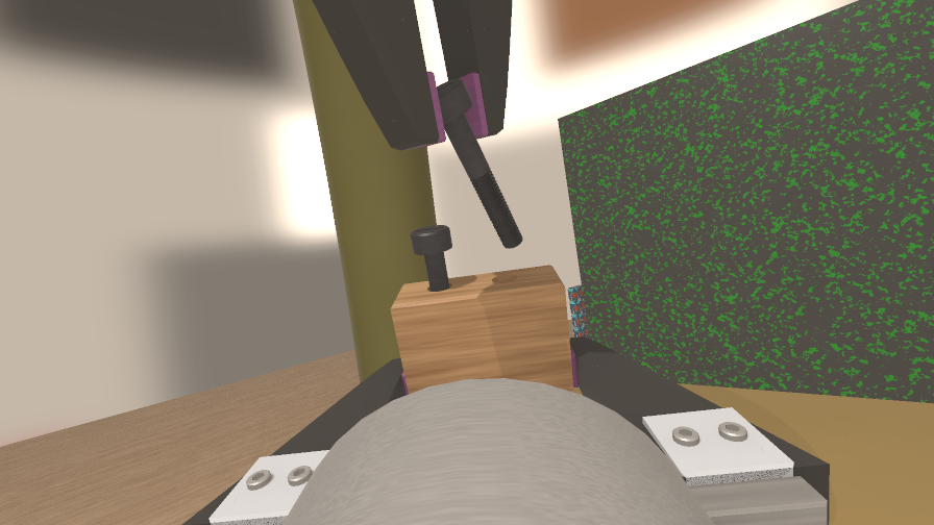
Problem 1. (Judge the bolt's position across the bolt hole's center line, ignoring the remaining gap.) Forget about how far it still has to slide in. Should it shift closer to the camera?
No
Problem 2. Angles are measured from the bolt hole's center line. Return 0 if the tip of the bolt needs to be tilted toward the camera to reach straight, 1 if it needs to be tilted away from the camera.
0
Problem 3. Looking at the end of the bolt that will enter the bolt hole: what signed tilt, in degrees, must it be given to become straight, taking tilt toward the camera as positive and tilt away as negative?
19.0°
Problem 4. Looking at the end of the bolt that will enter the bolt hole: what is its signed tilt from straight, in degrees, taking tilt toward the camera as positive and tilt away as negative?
-19.0°
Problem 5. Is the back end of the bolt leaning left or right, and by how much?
Left, 16.5°
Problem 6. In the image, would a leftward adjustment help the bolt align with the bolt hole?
Yes
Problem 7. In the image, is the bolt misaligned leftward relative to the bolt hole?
No
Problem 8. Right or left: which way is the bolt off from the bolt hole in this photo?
It's off to the right.
